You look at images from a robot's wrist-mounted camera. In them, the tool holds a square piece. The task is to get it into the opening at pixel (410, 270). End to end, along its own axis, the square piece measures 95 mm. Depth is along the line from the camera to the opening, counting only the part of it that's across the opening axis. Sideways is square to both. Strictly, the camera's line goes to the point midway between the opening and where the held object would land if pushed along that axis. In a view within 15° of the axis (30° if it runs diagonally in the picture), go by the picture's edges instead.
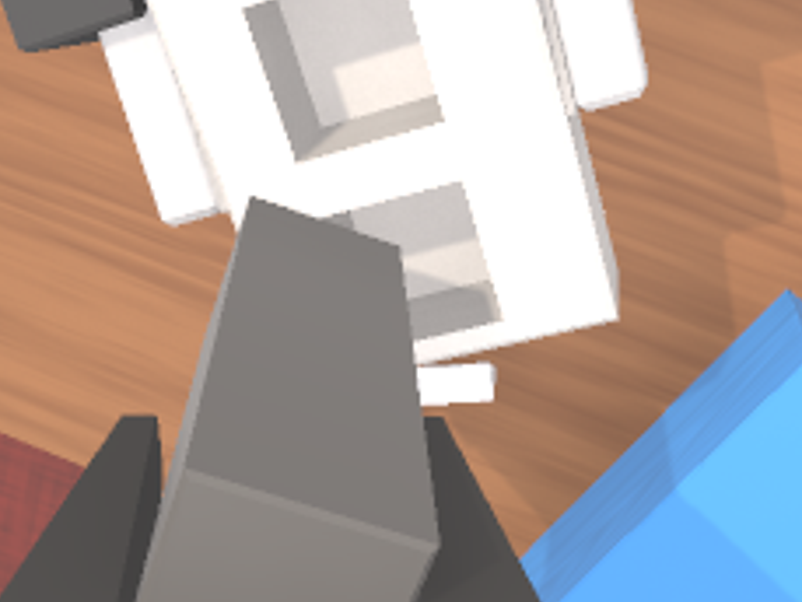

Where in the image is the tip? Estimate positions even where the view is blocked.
(301, 290)
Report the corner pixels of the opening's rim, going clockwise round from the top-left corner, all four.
(315, 219), (462, 179), (504, 320), (363, 353)
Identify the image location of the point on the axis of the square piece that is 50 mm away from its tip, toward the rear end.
(289, 420)
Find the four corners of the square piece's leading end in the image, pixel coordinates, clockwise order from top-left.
(253, 199), (394, 247), (345, 376), (210, 332)
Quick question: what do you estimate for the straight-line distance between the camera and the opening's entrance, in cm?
21.7 cm
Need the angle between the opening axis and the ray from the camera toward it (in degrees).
23 degrees
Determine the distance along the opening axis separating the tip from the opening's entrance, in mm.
10.2 mm
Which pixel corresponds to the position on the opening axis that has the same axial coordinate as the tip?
(402, 294)
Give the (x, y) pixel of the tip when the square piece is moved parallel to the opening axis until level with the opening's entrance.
(313, 267)
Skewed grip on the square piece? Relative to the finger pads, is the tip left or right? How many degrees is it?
0 degrees
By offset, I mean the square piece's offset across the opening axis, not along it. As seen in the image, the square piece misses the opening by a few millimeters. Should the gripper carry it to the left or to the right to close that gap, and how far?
To the right, 15.1 mm
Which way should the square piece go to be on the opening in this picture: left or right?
right
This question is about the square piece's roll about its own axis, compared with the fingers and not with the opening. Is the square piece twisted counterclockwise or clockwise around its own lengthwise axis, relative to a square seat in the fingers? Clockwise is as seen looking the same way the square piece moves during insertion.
Clockwise
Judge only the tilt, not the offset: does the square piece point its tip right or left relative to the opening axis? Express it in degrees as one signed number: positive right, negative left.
-8
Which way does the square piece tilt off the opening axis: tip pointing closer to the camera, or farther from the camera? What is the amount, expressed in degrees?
Farther, 8 degrees
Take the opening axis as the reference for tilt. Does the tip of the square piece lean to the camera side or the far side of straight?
It leans to the far side, by 8°.
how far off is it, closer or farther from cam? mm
farther, 6.7 mm
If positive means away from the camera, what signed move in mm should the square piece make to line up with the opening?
-6.7 mm
